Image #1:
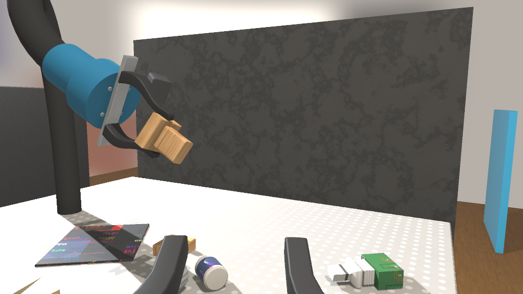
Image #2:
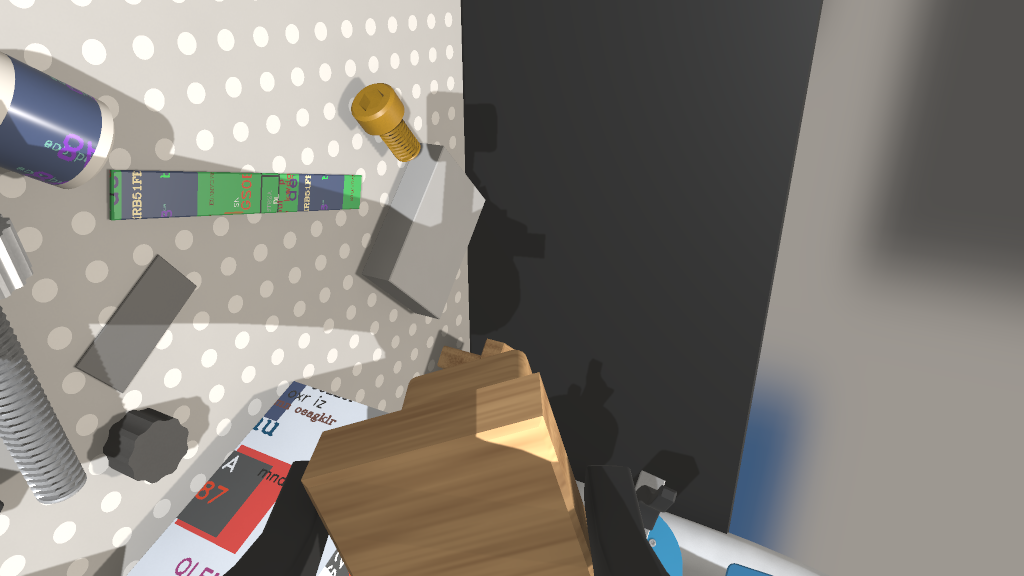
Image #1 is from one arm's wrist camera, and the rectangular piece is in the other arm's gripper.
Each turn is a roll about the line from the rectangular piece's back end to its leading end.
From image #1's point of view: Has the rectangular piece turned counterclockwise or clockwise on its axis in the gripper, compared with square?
clockwise
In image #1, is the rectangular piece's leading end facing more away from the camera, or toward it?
toward
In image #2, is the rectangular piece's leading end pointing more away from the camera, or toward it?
away
